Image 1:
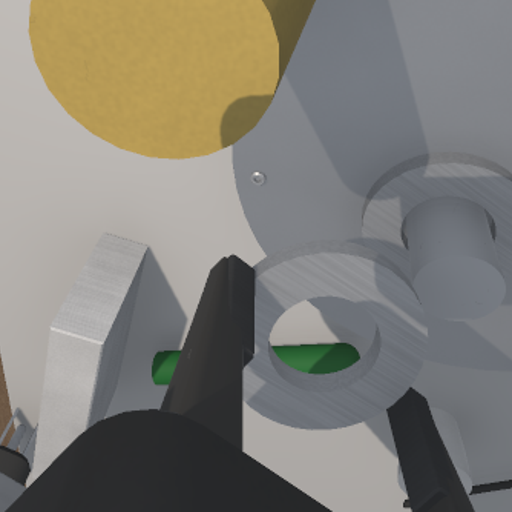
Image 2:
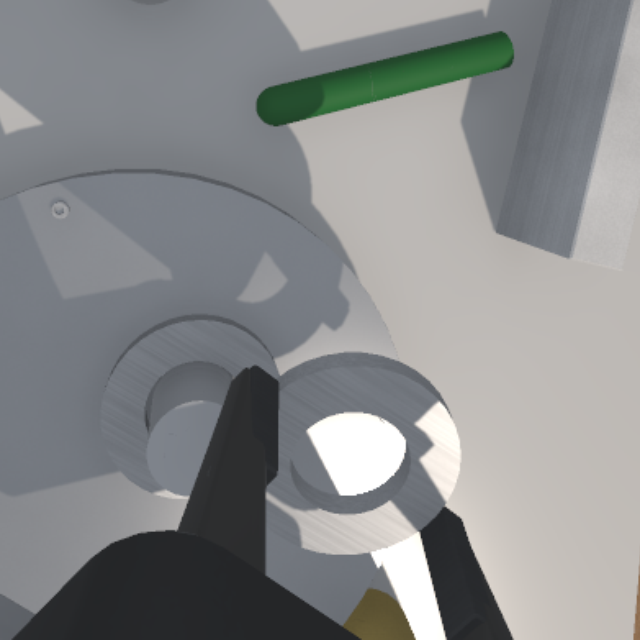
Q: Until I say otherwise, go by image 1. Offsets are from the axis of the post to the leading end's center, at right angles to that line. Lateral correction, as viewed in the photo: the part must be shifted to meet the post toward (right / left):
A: Right
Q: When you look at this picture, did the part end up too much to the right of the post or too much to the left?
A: left
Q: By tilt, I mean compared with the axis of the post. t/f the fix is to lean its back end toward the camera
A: false
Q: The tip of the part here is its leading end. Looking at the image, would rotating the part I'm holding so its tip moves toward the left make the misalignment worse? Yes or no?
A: Yes
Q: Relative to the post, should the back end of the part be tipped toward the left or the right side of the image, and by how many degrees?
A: Toward the left side, 10.7 degrees
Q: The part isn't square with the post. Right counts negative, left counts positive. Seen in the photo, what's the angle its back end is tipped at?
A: -10.7°
